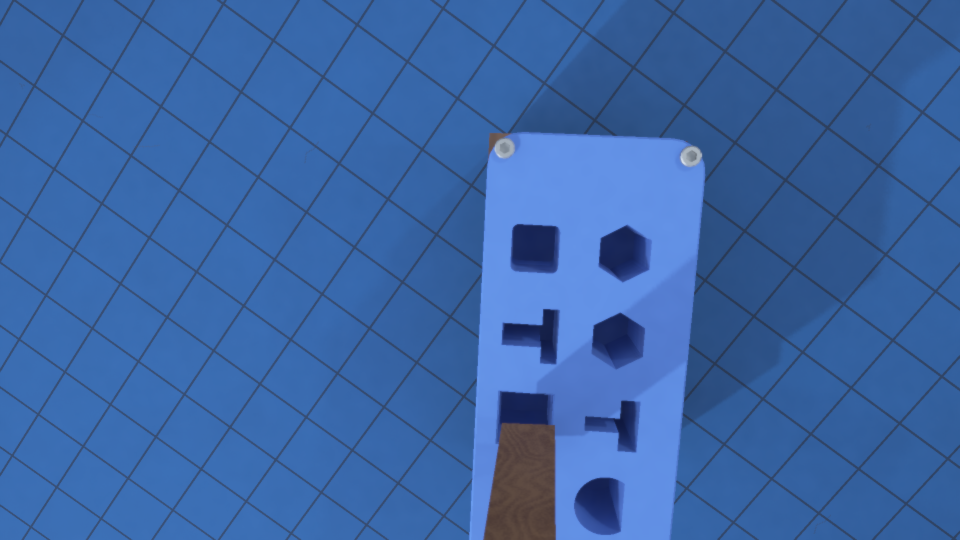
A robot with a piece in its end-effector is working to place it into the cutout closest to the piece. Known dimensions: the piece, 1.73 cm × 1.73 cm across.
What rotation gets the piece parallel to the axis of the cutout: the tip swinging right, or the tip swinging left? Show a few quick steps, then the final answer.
Tip at (528,447)
30 mm back along its center line: (524,501)
If it were straight, that would be at (528,490)
The difference has a component of 4.3 px left
At about 3.54 px/mm, that's 4.3 / 3.54 = 1.2 mm
Its rear end leans asin(1.2 / 30) = 2° that way, so its tip points right
Answer: left
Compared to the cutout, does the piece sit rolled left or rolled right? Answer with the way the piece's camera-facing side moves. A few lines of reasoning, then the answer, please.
Across its tip, its midline runs from (503,446) to (553,448)
Matched to the cutout, that would run from (503,444) to (553,449)
So it's rolled about 3° left
Answer: left
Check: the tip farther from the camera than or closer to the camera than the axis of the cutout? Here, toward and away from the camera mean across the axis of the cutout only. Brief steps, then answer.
Tip at (528,447), cutout at (525,419)
Gap along the axis ≈ 9.6 mm
Pushed straight in, it lands at (528,435)
Its miss has a component of 16.6 px farther from the camera
Scale that way ≈ 2.78 px/mm
Offset = 16.6 / 2.78 = 6.0 mm
Answer: farther
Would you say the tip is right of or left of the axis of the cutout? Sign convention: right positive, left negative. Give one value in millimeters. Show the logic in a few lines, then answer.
Tip at (528,447), cutout at (525,419)
Gap along the axis ≈ 9.6 mm
Pushed straight in, it lands at (528,435)
Its miss has a component of 3.3 px right
Scale that way ≈ 2.91 px/mm
Offset = 3.3 / 2.91 = 1.1 mm
Answer: 1.1
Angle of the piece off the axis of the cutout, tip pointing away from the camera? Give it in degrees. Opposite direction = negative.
-7
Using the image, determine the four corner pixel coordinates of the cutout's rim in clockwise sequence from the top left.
(499,391), (553,395), (550,446), (497,442)
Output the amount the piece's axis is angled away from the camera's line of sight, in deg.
30°
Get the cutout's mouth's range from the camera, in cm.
22.4 cm
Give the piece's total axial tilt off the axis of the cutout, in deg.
7°
